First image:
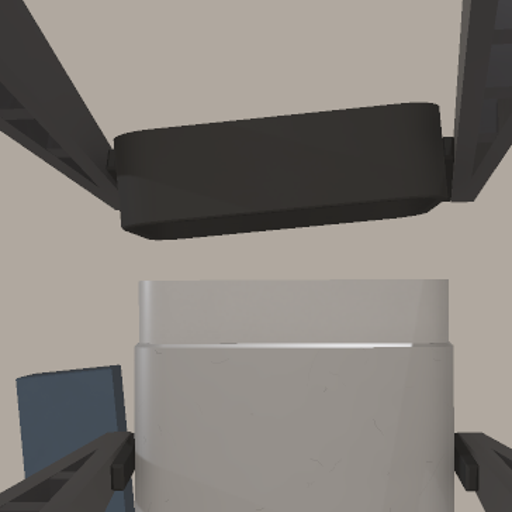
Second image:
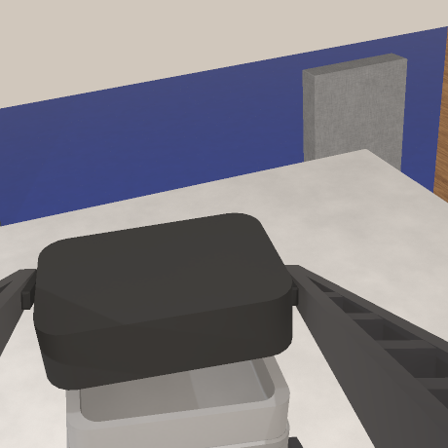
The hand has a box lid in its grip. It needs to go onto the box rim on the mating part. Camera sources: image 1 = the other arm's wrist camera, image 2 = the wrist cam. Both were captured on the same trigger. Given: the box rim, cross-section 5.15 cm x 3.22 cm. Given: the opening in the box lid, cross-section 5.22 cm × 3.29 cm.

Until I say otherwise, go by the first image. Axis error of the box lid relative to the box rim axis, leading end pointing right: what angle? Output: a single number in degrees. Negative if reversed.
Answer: 5

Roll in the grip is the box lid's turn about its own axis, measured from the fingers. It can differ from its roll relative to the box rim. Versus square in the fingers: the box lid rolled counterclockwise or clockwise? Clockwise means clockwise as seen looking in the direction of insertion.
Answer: counterclockwise

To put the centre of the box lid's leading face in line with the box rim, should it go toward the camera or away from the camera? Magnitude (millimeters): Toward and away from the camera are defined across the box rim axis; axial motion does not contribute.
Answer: toward, 4.1 mm

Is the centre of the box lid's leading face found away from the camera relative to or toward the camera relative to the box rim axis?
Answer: away

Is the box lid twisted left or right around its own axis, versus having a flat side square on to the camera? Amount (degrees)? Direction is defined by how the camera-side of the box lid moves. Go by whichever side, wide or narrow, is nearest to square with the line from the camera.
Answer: left, 1°

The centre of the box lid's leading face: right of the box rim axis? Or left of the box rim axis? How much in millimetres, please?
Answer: left, 1.3 mm

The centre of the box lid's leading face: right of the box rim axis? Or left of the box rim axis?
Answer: left

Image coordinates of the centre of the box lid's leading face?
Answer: [285, 220]

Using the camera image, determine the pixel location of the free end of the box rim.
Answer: [292, 281]

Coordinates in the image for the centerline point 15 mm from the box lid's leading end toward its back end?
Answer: [277, 139]

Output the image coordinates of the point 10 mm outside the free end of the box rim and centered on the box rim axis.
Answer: [292, 226]

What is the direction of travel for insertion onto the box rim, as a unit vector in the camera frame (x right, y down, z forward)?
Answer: [0.00, 1.00, -0.01]

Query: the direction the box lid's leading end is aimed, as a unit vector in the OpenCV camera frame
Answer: [0.09, 1.00, -0.01]

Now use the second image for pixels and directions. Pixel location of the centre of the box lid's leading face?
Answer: [163, 318]

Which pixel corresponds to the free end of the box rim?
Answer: [171, 365]

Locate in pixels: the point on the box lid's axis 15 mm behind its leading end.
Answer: [156, 267]

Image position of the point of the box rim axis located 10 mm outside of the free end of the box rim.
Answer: [171, 333]

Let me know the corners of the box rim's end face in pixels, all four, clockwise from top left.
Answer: [65, 333], [254, 312], [296, 403], [66, 433]

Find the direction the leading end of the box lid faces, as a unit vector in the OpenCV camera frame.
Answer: [0.11, 0.89, 0.43]

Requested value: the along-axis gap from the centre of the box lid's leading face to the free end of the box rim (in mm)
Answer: 11.3 mm

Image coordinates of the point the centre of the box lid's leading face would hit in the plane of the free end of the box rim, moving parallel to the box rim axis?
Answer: [163, 354]

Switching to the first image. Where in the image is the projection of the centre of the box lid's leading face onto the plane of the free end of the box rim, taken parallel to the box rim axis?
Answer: [285, 282]
